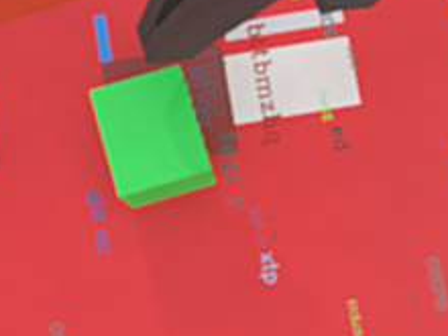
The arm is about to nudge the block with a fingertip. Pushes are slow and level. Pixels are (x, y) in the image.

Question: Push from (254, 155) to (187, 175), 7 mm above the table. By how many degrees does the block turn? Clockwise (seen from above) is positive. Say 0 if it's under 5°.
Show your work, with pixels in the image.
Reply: In the image, it goes mostly left.
The center of mass is at (155, 139). Projected to the push's height, it's at (158, 143).
The push's line passes below the center of mass.
Pushing left, below the center of mass, turns it clockwise.
Answer: 24
